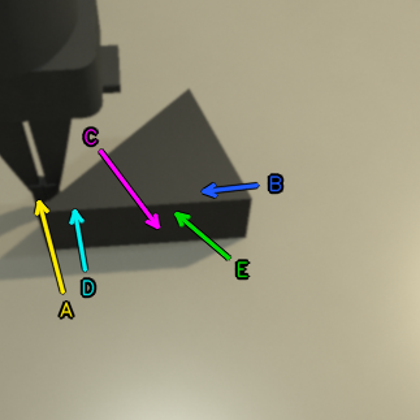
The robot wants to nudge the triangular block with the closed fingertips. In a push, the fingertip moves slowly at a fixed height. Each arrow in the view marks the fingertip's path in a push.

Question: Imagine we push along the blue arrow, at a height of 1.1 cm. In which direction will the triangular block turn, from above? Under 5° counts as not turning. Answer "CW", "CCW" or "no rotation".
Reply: no rotation
